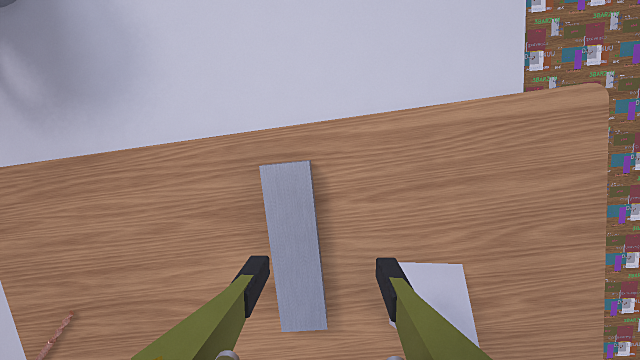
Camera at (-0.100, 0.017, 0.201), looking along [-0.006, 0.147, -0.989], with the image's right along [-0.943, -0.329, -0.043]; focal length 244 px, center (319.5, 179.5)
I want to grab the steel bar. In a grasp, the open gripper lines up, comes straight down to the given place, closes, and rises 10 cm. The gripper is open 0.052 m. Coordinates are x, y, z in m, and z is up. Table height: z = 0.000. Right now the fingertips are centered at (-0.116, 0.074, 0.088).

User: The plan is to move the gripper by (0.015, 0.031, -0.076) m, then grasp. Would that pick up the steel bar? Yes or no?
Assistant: Yes

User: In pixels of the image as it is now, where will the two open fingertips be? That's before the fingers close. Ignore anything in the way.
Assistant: (264, 248) and (327, 249)

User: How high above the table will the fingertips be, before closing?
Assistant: 0.012 m

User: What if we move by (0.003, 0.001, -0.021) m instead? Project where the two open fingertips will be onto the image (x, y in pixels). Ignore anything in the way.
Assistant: (273, 247) and (363, 248)
